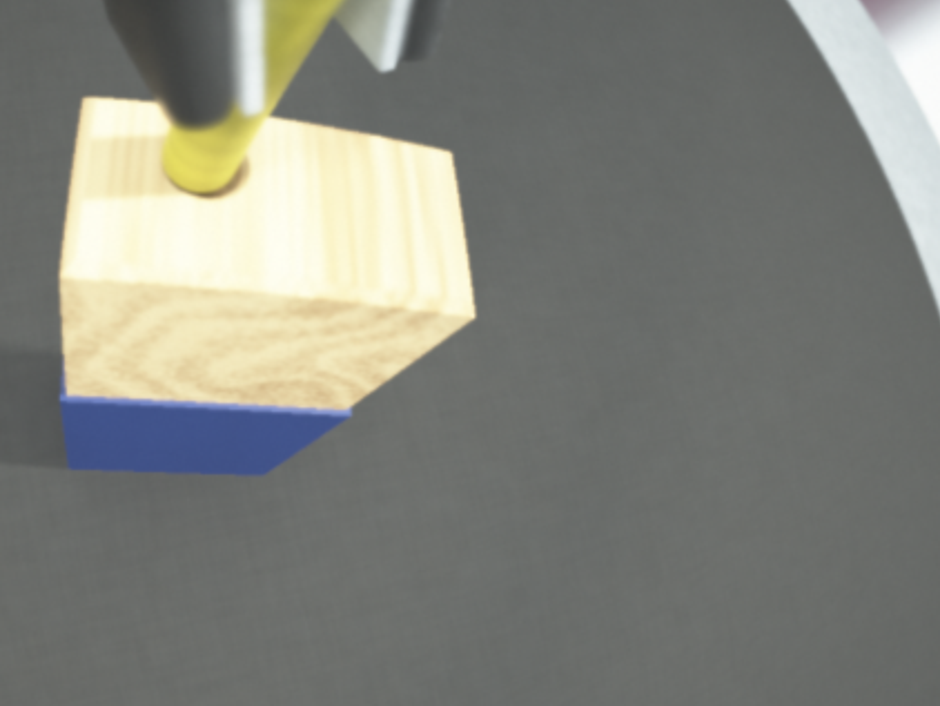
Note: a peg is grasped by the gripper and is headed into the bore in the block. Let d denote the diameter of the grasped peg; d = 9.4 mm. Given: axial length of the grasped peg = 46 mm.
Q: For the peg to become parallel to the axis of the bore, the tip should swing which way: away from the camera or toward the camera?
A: Toward
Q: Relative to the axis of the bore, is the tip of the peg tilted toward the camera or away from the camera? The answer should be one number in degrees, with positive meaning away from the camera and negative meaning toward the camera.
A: 10.5
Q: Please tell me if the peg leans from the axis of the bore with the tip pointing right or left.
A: Left
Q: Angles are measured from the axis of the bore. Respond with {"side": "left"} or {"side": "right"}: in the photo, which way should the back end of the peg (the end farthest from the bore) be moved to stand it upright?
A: {"side": "left"}
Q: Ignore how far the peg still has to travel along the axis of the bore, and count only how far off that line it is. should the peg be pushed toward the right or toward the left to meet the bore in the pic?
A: toward the right
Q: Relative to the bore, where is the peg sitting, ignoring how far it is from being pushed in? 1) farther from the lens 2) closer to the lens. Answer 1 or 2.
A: 2
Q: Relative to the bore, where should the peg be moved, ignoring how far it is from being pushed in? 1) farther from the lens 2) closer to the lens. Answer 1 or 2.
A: 1
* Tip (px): (199, 157)
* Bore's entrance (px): (206, 163)
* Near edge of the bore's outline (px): (197, 193)
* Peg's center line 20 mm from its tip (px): (236, 75)
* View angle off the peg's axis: 26.7°
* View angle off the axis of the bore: 36.7°
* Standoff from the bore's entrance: 0.21 cm
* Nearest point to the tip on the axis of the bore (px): (209, 154)
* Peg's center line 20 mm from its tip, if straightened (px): (234, 46)
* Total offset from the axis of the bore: 0.15 cm
